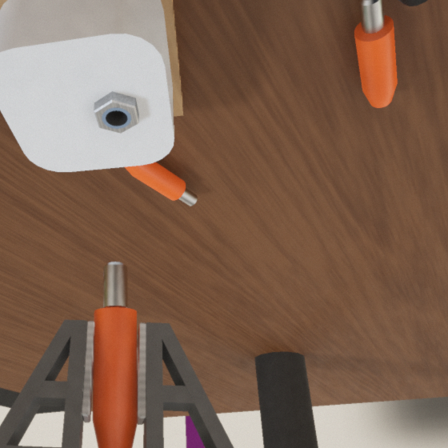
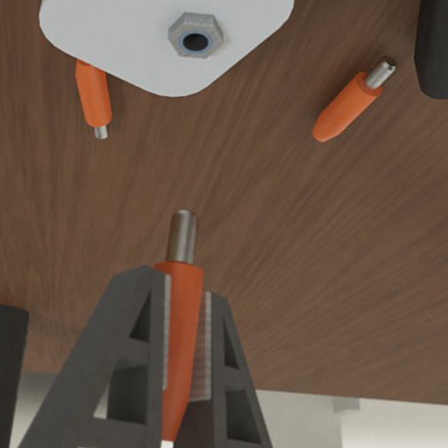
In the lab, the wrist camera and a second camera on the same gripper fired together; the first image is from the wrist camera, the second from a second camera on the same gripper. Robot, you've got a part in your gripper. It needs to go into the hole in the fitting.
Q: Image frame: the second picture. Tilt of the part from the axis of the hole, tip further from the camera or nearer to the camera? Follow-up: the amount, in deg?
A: nearer, 7.5 deg
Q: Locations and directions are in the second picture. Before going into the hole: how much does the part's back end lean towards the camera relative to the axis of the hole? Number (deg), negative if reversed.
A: -7.5
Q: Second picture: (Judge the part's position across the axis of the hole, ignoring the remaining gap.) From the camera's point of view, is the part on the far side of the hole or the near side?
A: The far side
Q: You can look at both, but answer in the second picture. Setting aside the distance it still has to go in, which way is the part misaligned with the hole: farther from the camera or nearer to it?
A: Farther
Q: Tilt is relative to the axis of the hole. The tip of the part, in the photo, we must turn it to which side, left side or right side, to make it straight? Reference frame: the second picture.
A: left
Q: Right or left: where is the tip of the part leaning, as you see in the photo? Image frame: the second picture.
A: right
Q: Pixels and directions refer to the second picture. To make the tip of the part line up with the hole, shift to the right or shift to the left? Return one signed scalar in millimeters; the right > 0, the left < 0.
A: 0.8
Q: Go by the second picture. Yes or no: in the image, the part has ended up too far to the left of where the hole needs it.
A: Yes
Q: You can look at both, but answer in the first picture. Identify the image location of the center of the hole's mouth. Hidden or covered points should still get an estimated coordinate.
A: [116, 118]
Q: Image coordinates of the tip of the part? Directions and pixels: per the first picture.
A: [115, 264]
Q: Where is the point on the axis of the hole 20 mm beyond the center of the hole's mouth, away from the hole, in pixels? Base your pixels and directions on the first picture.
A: [113, 179]
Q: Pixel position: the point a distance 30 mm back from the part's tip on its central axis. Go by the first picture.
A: [115, 402]
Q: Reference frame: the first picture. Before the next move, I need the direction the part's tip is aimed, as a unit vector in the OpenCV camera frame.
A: [0.00, -0.94, 0.34]
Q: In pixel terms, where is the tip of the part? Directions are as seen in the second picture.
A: [186, 213]
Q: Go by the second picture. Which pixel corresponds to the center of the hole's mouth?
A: [195, 42]
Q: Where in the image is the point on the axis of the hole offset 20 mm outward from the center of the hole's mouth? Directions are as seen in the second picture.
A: [193, 113]
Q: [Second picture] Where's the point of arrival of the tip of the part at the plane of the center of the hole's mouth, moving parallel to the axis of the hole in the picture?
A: [192, 49]
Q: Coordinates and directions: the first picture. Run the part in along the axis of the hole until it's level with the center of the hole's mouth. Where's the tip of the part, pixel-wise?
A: [120, 124]
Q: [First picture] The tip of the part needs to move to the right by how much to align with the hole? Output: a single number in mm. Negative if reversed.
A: -1.2
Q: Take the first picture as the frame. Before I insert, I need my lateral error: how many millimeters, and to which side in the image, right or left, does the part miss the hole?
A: 1.2 mm, right
